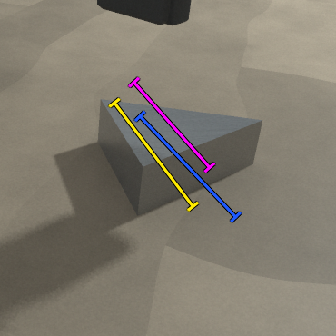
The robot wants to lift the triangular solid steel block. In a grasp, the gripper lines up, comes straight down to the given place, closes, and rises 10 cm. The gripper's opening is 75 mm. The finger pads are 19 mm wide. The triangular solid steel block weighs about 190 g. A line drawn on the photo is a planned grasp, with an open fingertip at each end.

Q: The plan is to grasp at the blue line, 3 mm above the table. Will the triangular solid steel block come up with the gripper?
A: Yes.
